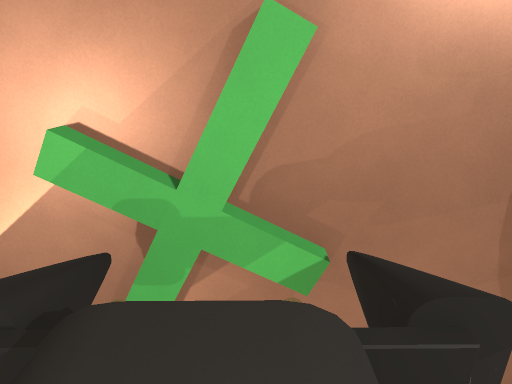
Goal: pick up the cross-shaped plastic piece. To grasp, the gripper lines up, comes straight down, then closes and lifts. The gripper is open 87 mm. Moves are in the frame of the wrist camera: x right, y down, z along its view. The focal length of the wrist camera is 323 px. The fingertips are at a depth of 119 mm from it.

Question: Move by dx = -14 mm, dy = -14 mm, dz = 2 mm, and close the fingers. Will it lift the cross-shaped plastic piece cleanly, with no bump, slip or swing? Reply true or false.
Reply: true

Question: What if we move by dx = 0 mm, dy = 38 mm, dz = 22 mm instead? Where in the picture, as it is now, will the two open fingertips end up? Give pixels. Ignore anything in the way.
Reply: [133, 333] and [332, 331]
